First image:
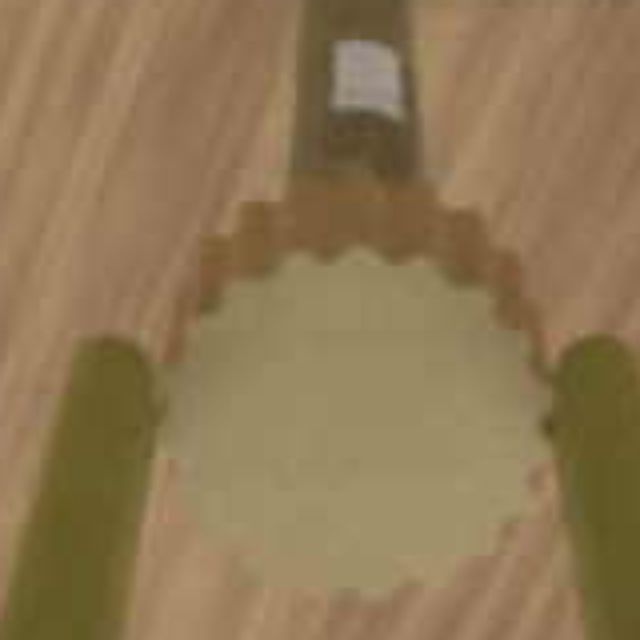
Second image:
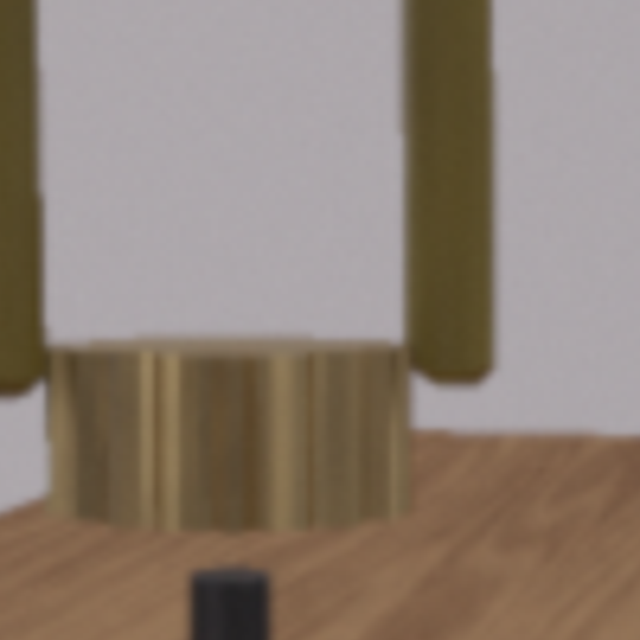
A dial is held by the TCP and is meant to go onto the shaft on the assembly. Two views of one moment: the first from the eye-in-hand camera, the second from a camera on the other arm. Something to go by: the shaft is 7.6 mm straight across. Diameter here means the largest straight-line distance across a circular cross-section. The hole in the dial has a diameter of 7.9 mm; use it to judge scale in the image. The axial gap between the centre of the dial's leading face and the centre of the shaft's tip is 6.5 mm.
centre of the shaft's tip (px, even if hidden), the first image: (356, 324)
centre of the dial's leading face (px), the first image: (357, 342)
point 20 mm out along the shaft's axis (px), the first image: (356, 432)
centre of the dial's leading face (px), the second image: (228, 507)
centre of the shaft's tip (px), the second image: (229, 574)
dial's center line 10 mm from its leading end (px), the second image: (228, 398)
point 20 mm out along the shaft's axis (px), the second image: (225, 358)
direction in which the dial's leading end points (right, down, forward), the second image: [0.00, 1.00, 0.03]
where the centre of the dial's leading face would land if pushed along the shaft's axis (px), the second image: (229, 577)
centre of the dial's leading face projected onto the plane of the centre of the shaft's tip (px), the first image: (357, 310)

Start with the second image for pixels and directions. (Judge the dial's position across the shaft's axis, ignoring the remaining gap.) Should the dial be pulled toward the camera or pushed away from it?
pushed

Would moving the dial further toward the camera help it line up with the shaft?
No

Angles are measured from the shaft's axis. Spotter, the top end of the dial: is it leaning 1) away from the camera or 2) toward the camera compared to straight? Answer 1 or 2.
1

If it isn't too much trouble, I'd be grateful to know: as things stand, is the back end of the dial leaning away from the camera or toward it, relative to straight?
Away
